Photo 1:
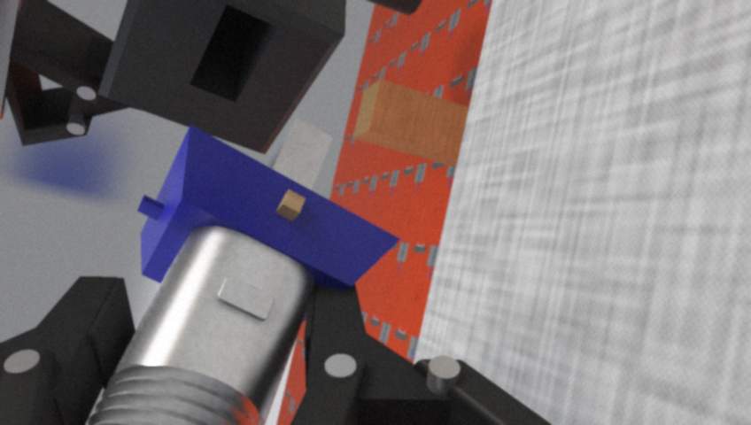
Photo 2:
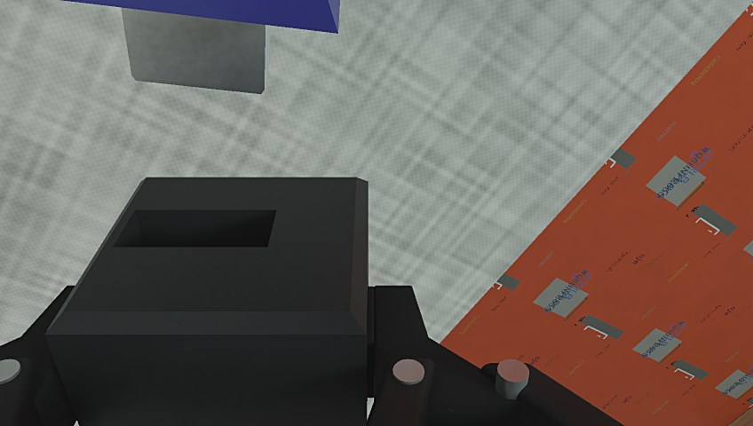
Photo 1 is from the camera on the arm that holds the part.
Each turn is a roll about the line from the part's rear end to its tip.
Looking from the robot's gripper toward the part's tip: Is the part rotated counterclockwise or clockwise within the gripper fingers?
clockwise

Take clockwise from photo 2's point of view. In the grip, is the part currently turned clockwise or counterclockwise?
clockwise

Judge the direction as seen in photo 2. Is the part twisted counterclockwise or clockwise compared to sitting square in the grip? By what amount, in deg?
clockwise, 27 degrees
